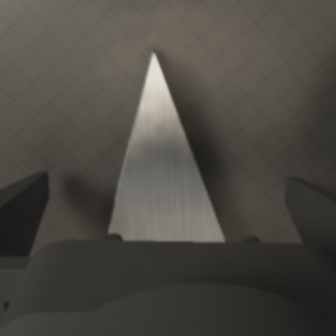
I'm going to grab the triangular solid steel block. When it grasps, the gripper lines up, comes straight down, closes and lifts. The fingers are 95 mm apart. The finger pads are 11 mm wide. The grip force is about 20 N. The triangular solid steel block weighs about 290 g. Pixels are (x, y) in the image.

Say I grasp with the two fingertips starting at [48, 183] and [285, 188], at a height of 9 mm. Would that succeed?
Yes.
